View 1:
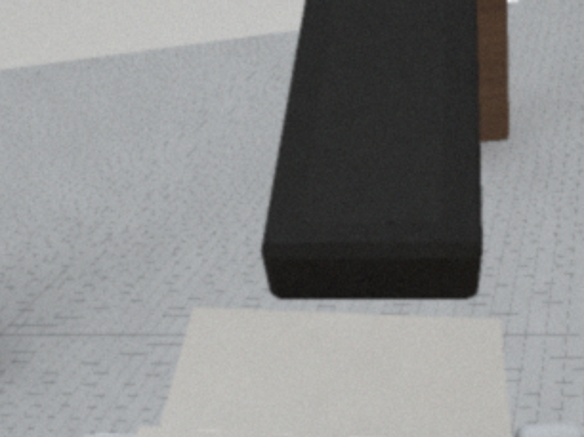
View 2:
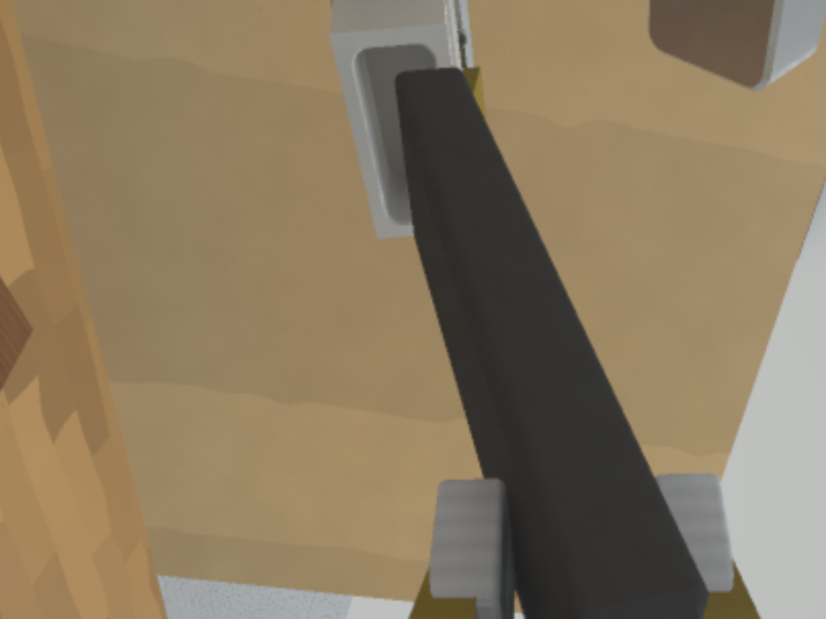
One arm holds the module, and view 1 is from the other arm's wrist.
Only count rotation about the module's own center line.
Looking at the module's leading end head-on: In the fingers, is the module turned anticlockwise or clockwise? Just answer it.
anticlockwise
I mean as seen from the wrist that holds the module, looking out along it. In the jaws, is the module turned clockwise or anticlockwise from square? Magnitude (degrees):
clockwise, 3°
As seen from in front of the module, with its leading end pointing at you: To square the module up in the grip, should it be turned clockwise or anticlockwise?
clockwise
